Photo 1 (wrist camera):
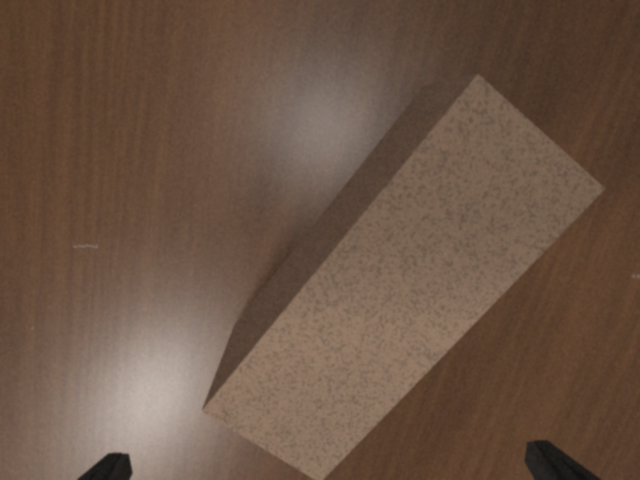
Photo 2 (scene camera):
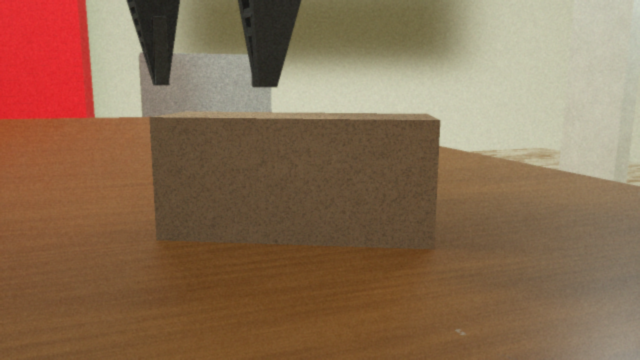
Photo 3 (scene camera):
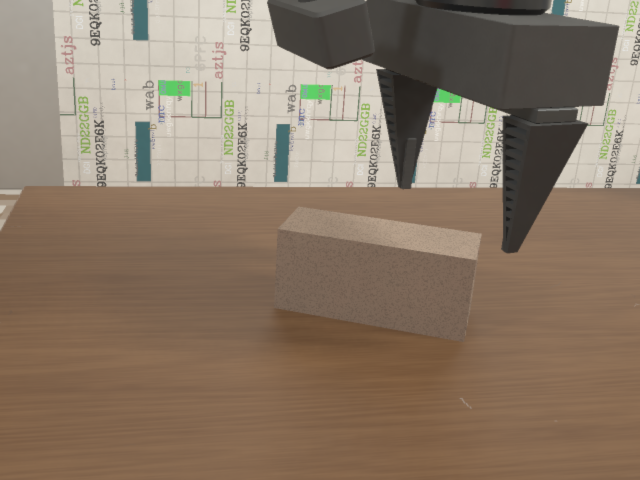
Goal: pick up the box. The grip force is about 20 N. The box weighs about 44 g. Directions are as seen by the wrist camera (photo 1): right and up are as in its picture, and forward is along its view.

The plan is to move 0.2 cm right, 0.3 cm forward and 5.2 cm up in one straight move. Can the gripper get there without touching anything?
No

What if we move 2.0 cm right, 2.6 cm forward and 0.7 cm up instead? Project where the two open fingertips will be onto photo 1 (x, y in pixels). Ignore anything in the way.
(237, 393) and (548, 384)
